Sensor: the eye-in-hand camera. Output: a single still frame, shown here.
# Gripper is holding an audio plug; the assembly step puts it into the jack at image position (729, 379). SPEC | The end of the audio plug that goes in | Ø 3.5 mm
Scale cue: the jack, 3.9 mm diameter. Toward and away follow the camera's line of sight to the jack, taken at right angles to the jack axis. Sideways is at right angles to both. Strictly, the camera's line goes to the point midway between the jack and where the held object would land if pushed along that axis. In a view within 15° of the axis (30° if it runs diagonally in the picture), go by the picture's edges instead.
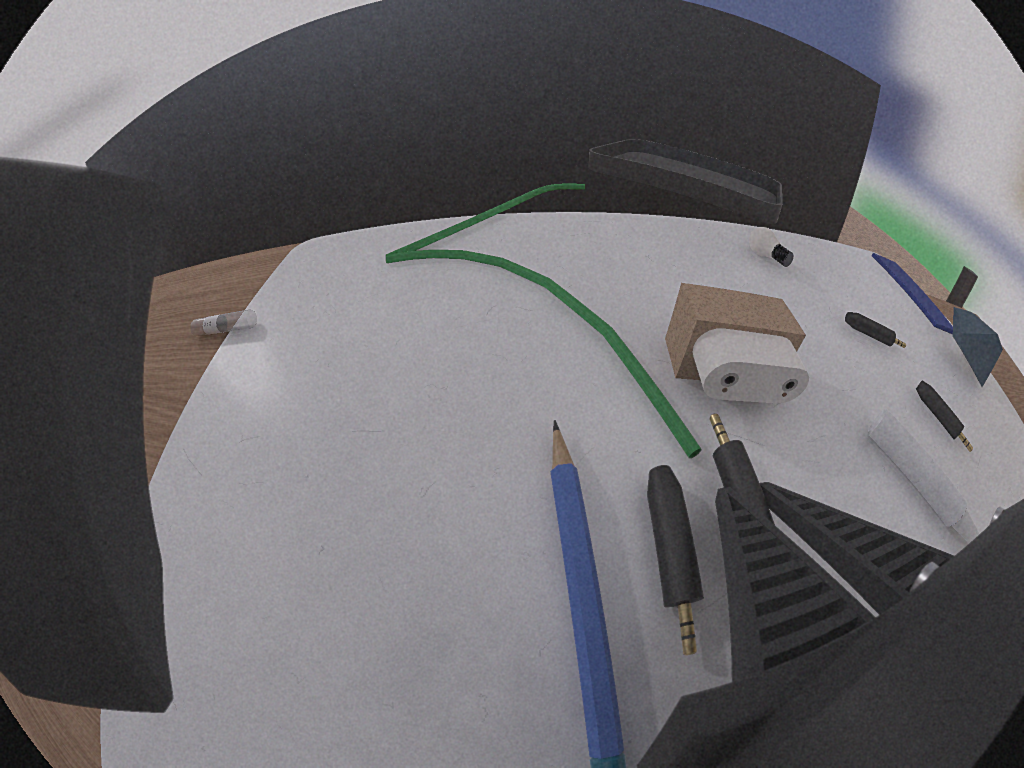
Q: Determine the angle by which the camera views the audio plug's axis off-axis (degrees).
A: 56
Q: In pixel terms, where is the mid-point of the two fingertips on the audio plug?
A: [742, 491]
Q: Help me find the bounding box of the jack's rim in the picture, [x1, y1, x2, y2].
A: [724, 375, 735, 383]
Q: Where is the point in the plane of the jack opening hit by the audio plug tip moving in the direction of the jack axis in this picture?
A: [707, 395]
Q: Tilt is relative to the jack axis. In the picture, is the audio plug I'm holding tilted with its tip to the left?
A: Yes
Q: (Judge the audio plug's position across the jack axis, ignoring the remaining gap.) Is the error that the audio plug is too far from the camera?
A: Yes
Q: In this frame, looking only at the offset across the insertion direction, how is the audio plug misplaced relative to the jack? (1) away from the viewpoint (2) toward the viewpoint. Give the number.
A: 1
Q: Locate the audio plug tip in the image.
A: [713, 416]
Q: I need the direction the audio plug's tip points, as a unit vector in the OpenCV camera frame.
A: [0.00, -0.70, 0.72]
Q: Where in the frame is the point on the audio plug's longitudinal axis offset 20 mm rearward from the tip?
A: [734, 466]
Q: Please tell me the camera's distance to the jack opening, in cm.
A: 13.1 cm
